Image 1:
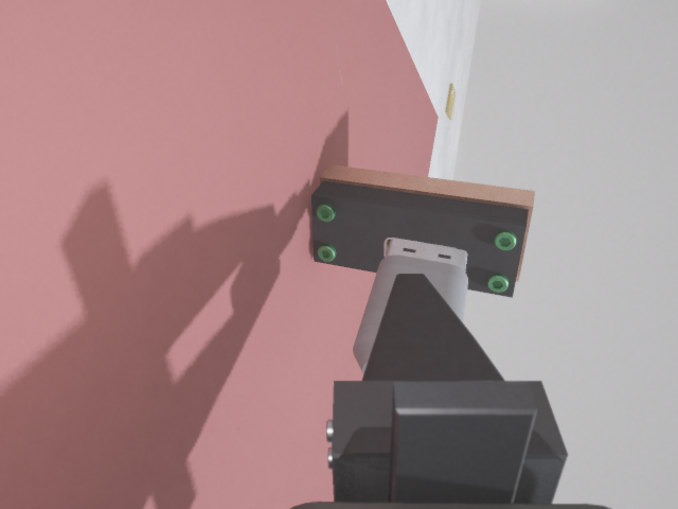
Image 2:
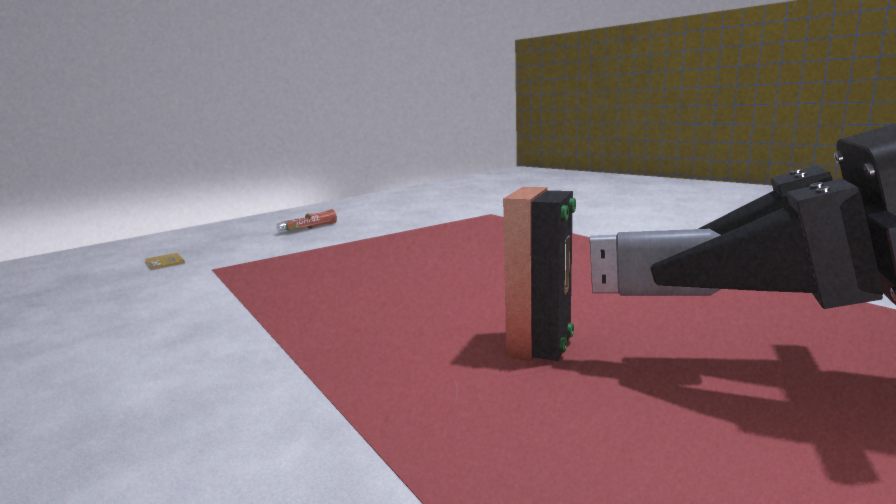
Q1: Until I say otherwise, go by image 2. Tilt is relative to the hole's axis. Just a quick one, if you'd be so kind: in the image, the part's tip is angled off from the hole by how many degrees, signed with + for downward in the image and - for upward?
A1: +6°
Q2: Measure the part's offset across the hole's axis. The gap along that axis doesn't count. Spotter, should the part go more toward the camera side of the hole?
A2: No
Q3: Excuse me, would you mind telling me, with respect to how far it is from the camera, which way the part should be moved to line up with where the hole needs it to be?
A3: Farther from the camera
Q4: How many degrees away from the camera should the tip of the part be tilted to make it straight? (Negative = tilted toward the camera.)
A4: 3°
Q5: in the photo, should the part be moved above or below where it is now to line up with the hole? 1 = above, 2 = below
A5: 2
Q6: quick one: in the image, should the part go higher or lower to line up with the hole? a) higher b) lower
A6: b
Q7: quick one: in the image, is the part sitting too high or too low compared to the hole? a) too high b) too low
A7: a
